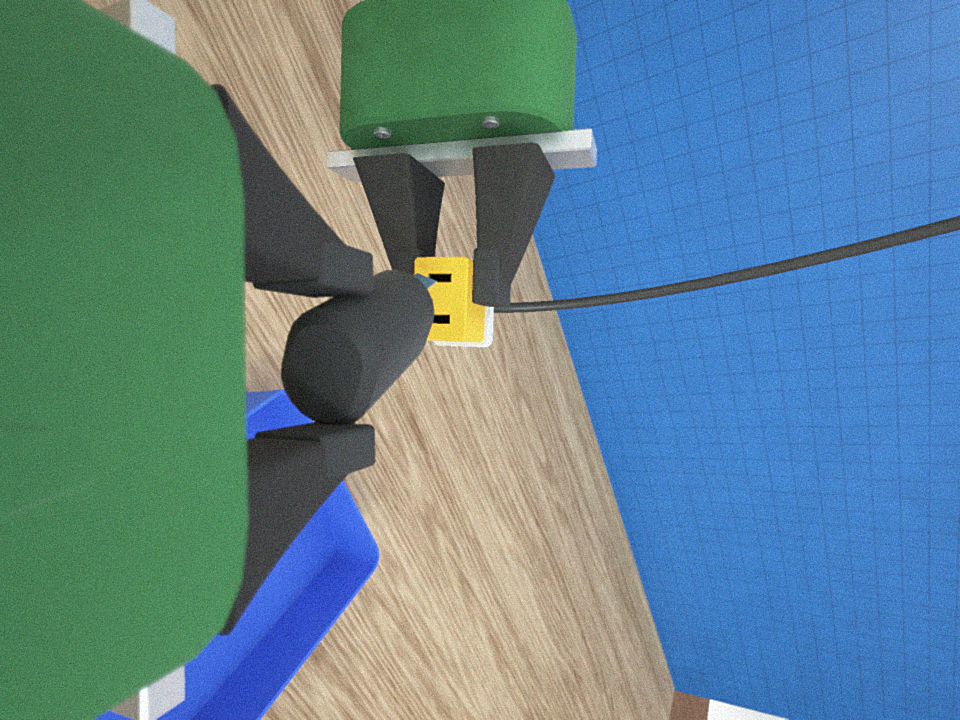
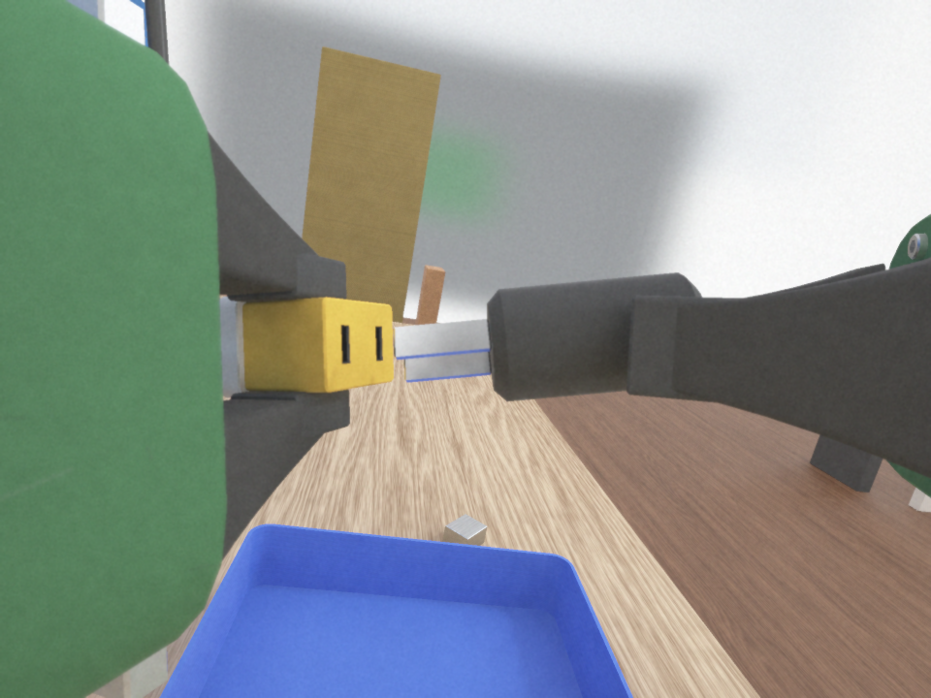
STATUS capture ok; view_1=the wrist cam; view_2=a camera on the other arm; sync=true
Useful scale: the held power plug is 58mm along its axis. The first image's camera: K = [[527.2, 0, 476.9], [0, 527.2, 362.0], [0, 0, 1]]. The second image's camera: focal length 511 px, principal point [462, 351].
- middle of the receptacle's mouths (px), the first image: [439, 298]
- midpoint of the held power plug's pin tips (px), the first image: [420, 298]
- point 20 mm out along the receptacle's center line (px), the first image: [412, 291]
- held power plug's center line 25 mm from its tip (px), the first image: [387, 323]
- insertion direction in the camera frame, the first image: [0.30, -0.01, 0.95]
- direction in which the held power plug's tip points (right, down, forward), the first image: [0.23, -0.37, 0.90]
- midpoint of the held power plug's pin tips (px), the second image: [399, 356]
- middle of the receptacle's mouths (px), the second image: [363, 344]
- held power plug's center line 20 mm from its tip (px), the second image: [496, 347]
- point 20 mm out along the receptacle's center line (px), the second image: [451, 341]
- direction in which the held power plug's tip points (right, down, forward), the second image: [-1.00, 0.09, 0.02]
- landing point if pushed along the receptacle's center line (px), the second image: [365, 357]
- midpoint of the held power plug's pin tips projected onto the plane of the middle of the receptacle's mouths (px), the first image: [430, 301]
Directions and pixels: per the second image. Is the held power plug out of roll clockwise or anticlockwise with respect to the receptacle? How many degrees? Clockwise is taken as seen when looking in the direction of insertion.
24° clockwise
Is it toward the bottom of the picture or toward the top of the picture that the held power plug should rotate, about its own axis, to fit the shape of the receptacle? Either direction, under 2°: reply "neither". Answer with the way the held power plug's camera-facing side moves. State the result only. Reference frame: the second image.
down
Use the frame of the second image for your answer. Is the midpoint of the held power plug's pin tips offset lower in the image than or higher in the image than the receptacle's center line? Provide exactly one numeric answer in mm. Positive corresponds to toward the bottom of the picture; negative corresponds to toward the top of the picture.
2.7
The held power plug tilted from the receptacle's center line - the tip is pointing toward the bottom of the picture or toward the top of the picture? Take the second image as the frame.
down
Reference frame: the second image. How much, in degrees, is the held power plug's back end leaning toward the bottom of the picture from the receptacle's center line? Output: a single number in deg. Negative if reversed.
-4
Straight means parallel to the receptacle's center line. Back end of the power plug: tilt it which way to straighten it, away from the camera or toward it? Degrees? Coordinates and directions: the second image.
Toward the camera, 21°
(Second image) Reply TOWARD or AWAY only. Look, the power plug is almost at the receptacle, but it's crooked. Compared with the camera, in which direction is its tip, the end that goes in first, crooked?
TOWARD
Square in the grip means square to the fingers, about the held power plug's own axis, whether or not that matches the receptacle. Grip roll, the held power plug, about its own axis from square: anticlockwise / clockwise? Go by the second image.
clockwise
